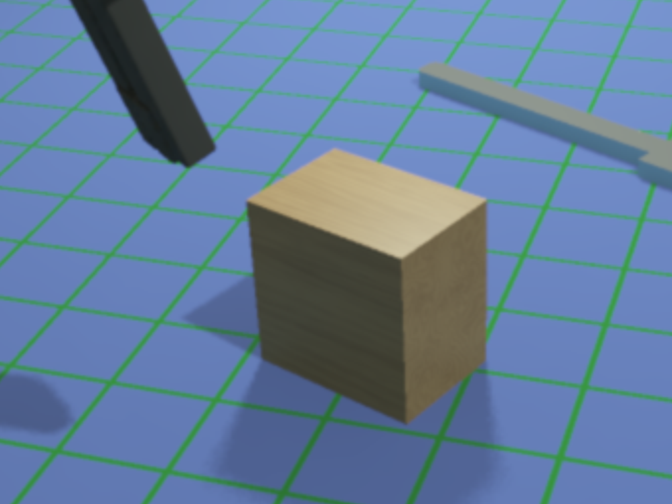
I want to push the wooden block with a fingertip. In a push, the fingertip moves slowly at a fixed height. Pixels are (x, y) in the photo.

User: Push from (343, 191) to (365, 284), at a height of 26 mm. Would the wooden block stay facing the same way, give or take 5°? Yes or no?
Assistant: No
